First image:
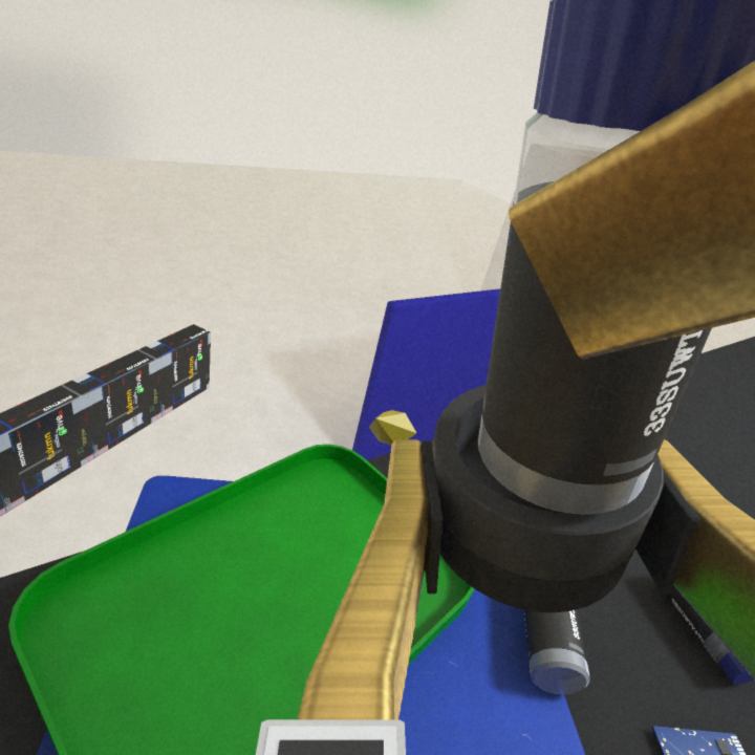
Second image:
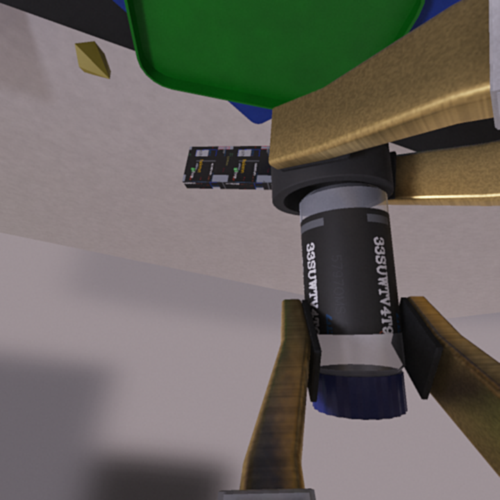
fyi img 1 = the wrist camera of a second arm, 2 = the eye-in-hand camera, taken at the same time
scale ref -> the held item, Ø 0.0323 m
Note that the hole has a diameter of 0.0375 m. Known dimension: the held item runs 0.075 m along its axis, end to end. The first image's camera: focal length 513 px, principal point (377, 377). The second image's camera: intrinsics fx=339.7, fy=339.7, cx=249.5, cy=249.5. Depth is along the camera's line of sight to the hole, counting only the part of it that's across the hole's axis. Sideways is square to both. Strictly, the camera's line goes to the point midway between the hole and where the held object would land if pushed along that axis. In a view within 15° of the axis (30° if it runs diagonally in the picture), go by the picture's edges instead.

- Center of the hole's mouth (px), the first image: (544, 443)
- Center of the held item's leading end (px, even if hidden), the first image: (557, 457)
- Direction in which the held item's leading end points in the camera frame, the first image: [0.00, 0.82, 0.58]
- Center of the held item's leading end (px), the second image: (341, 197)
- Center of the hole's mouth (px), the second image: (330, 199)
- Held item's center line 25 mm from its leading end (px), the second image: (346, 261)
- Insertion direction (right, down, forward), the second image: [-0.02, -0.98, 0.20]
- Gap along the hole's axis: 0.6 mm
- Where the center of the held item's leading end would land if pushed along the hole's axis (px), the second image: (341, 195)
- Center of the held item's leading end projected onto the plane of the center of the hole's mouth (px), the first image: (556, 460)
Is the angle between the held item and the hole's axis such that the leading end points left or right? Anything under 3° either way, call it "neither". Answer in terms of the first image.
neither
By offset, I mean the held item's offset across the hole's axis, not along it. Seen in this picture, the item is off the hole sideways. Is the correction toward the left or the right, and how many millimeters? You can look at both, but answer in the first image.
Toward the left, 3.2 mm
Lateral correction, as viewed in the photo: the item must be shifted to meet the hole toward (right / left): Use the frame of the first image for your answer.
Left
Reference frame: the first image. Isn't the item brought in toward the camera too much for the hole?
Yes
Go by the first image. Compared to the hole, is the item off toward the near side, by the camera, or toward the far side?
Toward the near side, 4.0 mm.
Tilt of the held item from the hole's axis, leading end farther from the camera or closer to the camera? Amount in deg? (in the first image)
0°
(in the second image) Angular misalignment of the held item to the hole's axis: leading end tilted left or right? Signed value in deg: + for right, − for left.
0
